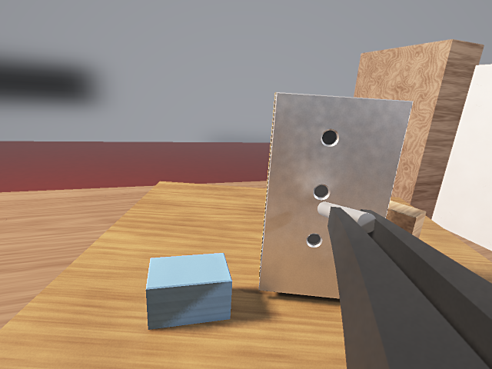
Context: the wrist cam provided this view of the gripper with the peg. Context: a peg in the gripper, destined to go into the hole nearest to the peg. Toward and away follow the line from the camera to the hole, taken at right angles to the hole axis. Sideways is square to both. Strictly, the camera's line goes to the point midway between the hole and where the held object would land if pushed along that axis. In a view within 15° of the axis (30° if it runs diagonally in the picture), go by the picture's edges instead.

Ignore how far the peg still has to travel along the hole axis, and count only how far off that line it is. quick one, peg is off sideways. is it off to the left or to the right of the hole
to the left

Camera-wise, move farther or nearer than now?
Nearer

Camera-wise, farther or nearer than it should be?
Farther

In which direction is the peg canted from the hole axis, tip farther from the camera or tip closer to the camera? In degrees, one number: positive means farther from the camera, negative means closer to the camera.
10

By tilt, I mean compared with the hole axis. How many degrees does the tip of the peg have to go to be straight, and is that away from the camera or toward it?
10°, toward the camera

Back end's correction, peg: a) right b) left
b

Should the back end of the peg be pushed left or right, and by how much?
Left, 15°
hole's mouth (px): x=321, y=192
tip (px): x=324, y=208
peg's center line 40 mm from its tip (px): x=358, y=220
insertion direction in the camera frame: [0.08, -0.30, 0.95]
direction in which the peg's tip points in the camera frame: [-0.08, -0.03, 1.00]
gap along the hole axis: 11.4 mm
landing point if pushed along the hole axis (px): x=320, y=201
